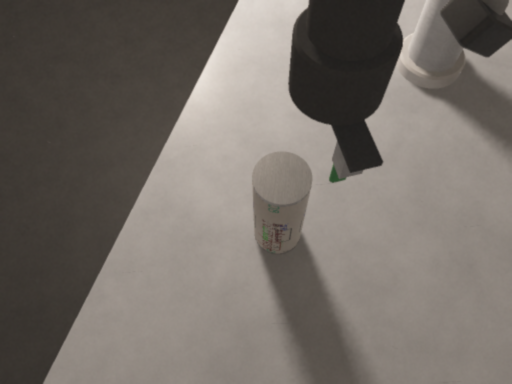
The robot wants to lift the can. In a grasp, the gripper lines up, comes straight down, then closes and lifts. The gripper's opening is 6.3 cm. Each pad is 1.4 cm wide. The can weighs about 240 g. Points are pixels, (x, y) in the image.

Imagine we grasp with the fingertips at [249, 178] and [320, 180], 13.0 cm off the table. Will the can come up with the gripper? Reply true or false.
true
